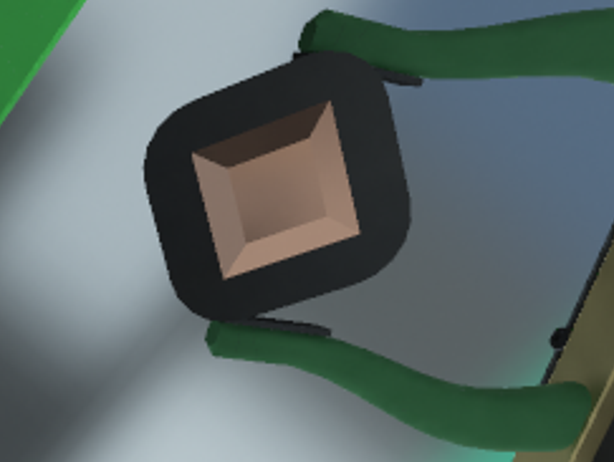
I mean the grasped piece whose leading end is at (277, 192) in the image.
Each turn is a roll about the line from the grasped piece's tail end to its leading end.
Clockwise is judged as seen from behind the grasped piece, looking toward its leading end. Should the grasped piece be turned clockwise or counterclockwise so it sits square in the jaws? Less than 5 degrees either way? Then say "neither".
Counterclockwise
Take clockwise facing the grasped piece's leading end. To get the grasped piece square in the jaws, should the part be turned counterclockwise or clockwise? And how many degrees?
Clockwise, 31 degrees
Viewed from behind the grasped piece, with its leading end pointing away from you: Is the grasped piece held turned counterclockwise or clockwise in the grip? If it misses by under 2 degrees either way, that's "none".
Clockwise
